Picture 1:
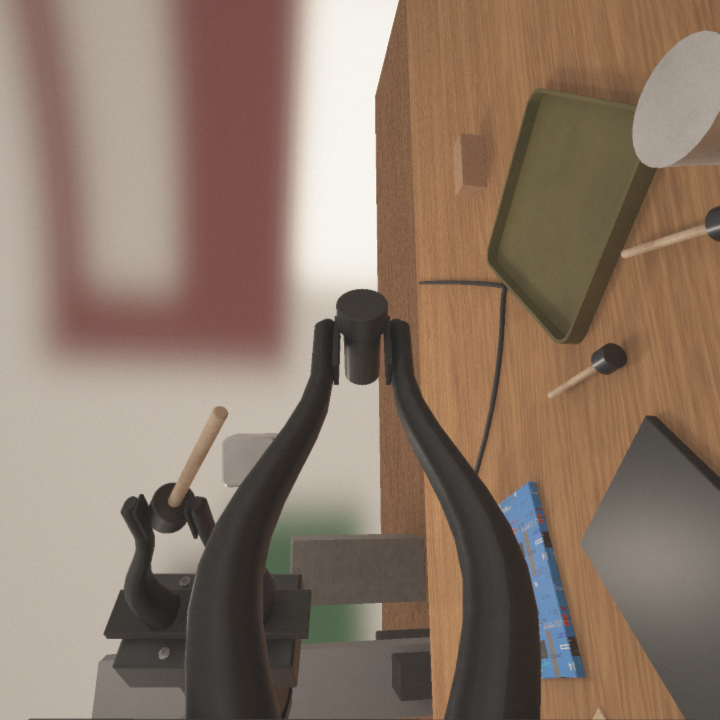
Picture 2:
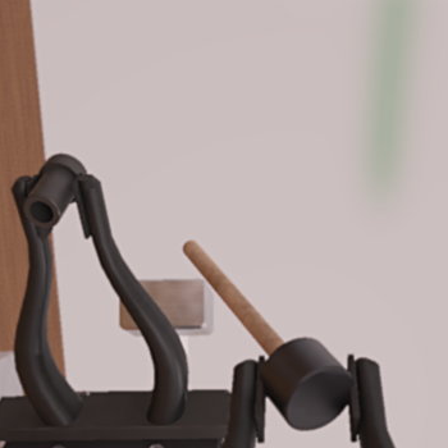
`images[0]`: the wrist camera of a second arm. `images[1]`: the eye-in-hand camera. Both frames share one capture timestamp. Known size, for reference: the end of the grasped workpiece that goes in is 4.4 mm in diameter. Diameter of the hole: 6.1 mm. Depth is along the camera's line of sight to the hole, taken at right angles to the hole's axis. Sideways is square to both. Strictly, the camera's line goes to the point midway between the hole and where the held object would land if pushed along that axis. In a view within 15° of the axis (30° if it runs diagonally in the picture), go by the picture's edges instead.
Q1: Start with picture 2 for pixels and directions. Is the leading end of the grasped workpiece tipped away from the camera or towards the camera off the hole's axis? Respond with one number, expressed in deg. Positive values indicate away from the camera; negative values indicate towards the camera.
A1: 17.1
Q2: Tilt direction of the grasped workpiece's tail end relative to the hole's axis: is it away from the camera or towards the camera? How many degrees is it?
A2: Towards, 17.1°
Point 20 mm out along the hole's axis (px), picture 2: [15, 250]
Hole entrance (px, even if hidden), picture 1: [362, 373]
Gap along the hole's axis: 8.6 mm
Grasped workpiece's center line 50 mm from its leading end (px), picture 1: [179, 492]
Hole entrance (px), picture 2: [41, 212]
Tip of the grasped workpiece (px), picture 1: [220, 411]
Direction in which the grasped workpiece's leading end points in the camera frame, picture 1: [0.47, -0.62, -0.63]
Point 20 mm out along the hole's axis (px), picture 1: [362, 419]
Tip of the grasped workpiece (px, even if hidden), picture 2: [190, 247]
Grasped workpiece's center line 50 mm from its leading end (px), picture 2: [277, 350]
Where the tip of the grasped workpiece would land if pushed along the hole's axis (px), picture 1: [214, 390]
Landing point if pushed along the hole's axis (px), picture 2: [194, 231]
